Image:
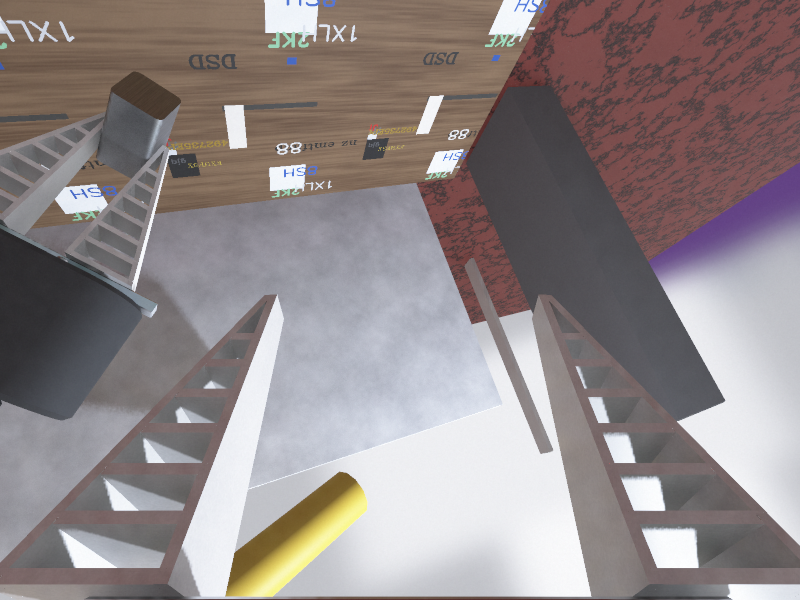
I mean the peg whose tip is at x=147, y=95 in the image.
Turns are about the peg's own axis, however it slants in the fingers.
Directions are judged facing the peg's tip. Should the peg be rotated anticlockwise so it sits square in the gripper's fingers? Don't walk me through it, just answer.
no
